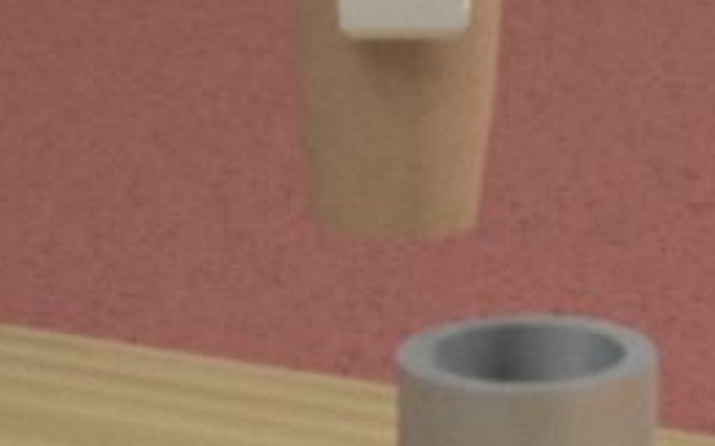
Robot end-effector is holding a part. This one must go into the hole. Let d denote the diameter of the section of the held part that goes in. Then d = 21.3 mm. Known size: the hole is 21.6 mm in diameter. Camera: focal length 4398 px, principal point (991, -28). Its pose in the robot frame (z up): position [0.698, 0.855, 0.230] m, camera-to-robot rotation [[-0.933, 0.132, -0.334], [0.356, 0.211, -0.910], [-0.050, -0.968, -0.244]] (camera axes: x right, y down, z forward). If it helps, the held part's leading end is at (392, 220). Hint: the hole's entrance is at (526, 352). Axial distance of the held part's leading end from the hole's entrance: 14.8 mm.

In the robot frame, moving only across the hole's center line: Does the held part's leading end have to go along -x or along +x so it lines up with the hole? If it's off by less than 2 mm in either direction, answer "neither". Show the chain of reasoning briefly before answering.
Move right ≈ 14.4 mm, along [-0.97, 0.24, -0.07]
Move farther from the camera ≈ -1.3 mm, along [-0.24, -0.97, -0.02]
x: 14.4 × -0.97 + -1.3 × -0.24 = -13.7 mm
=> -x
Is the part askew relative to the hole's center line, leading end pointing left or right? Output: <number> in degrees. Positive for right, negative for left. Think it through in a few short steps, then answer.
Leading end at (392, 220)
10 mm back along its center line: (394, 130)
If it were straight, that would be at (392, 131)
The difference has a component of 2.5 px right
At about 9.34 px/mm, that's 2.5 / 9.34 = 0.3 mm
Its back end leans asin(0.3 / 10) = 2° that way, so its leading end points left
=> -2
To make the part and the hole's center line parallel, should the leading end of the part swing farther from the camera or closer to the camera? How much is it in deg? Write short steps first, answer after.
Leading end at (392, 220)
10 mm back along its center line: (394, 130)
If it were straight, that would be at (392, 131)
The difference has a component of 1.0 px farther from the camera
At about 2.35 px/mm, that's 1.0 / 2.35 = 0.4 mm
Its back end leans asin(0.4 / 10) = 2° that way, so its leading end points closer to the camera
=> Farther, 2°
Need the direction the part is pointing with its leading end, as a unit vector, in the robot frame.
[0.11, 0.03, -0.99]
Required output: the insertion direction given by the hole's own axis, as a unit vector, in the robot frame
[0.08, 0.00, -1.00]
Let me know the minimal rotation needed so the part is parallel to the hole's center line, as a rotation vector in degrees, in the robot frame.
[-2, 2, 0]
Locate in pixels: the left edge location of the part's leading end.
(310, 219)
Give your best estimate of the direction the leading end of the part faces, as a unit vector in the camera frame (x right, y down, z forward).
[-0.04, 0.98, 0.17]
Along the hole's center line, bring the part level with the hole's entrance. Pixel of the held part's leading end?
(393, 351)
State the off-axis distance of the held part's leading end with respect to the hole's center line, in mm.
14.5 mm
